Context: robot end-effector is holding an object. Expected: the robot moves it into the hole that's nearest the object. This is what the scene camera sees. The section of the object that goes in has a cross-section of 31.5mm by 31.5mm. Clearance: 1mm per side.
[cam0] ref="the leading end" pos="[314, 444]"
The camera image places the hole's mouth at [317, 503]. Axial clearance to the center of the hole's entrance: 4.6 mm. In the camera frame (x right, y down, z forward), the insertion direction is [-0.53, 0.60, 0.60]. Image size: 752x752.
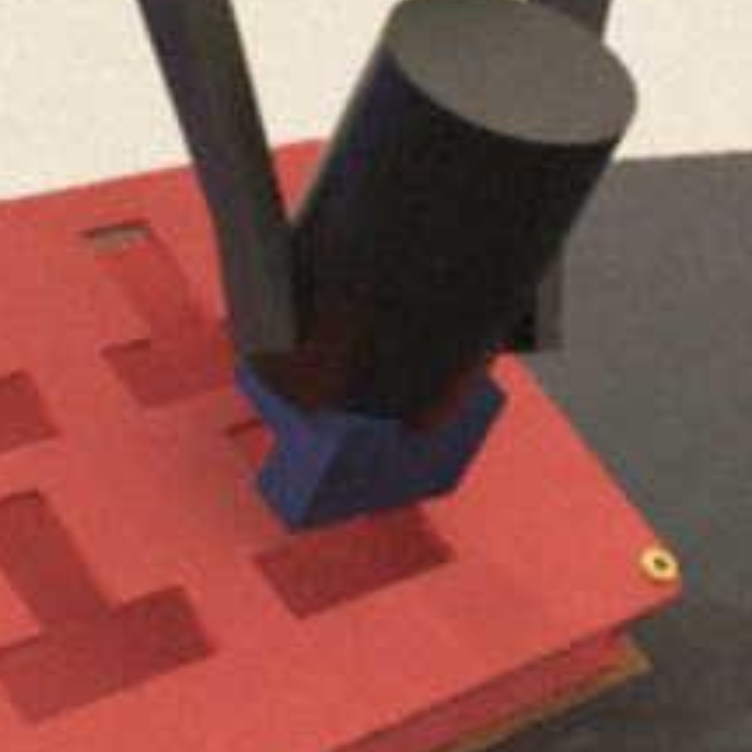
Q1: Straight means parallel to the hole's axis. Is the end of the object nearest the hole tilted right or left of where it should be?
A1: right
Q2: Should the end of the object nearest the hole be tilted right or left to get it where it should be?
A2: left
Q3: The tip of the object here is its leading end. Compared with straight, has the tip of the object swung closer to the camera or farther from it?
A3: closer
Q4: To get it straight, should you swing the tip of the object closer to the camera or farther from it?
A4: farther
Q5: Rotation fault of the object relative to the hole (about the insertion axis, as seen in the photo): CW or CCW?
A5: CW
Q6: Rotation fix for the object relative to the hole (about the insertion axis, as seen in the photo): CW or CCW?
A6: CCW
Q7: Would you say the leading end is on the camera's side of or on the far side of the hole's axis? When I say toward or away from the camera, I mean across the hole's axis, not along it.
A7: Far side
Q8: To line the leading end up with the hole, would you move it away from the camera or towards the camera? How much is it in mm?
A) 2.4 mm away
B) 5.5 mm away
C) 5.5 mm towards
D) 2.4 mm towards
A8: C
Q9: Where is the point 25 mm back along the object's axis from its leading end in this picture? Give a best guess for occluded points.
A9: [376, 326]
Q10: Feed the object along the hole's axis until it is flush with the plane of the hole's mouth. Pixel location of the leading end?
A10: [302, 463]
